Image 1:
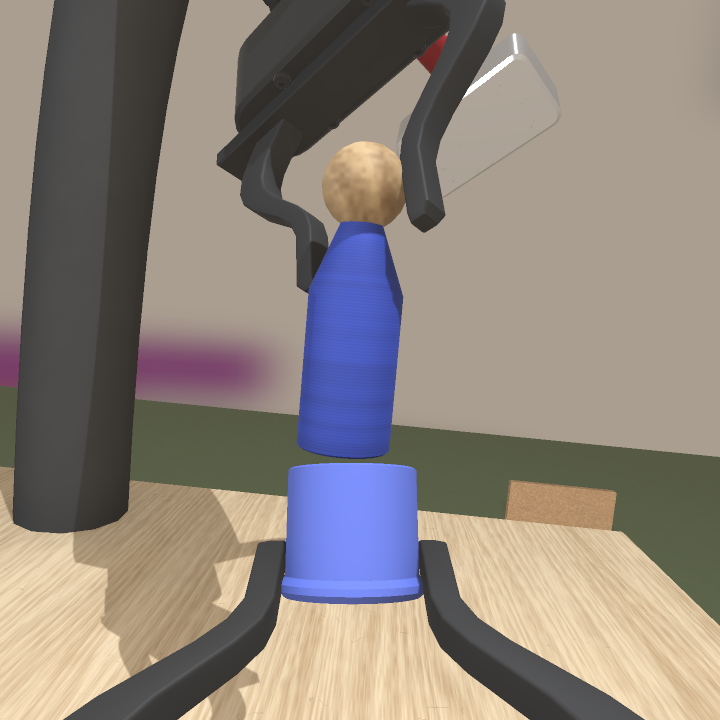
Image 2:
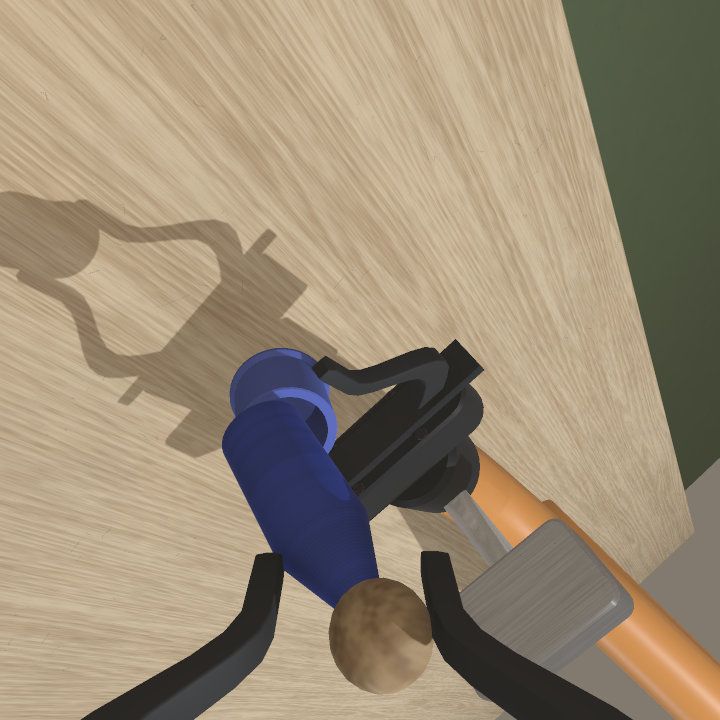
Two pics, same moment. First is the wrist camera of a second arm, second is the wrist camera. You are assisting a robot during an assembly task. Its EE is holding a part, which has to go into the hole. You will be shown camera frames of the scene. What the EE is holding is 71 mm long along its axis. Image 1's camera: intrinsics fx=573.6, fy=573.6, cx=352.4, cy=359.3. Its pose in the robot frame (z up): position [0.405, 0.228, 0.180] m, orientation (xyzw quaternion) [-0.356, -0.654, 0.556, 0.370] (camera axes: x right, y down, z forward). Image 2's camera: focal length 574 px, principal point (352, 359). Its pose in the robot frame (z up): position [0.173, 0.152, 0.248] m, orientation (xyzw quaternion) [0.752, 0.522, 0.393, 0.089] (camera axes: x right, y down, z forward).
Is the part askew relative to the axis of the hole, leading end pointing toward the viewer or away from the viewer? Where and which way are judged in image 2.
toward
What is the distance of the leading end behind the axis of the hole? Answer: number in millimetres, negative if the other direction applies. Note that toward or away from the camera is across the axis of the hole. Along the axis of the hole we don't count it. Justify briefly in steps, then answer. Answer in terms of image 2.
Image 2: leading end at (262, 433), hole at (287, 433)
Image 1: leading end at (342, 447), hole at (352, 469)
Let g be the gap along the axis, d the offset away from image 2's camera, and s the offset to the right in image 2
s ≈ -6.8 mm
In image 2 it looks -1.3 mm out along the axis: 0.52 g + 0.85 d + 0.03 s = -1.3
In image 1 it looks 5.2 mm out along the axis: 1.0 g + 0.07 d + 0.06 s = 5.2
Solving: g = 6.0 mm, d = -4.9 mm
Final answer: -4.9
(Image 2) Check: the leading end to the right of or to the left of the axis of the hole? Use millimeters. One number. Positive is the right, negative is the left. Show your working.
Leading end at (262, 433), hole at (287, 433)
Gap along the axis ≈ 6.0 mm
Pushed straight in, it lands at (260, 422)
Its miss has a component of 24.9 px to the left
Scale that way ≈ 3.67 px/mm
Offset = 24.9 / 3.67 = 6.8 mm
Final answer: -6.8
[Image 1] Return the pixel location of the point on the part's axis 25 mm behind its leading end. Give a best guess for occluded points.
(351, 342)
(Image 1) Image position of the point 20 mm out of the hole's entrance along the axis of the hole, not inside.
(352, 382)
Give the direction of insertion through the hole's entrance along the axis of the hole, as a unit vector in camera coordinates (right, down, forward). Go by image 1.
[0.00, 0.96, -0.28]
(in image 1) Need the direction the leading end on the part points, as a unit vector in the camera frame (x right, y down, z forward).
[-0.09, 0.99, 0.08]
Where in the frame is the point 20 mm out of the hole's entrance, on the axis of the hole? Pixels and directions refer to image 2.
(295, 474)
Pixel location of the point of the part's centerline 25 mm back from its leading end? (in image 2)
(301, 500)
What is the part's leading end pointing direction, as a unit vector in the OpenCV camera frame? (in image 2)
[-0.48, -0.53, 0.70]
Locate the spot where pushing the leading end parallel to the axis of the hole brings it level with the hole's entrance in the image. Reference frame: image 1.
(342, 472)
